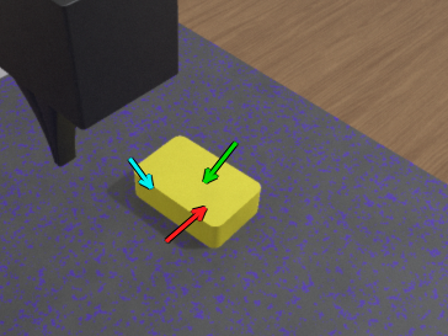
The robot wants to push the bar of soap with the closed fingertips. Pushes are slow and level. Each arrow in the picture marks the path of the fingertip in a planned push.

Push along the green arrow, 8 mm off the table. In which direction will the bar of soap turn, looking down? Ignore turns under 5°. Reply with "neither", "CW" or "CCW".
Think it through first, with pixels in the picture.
The push goes from [235, 143] to [205, 180].
In the picture, it goes mostly down.
The center of mass is at [196, 189]. Projected to the push's height, it's at [196, 194].
The push's line passes through the center of mass.
Pushing down, through the center of mass, slides it with almost no turn.
Answer: neither
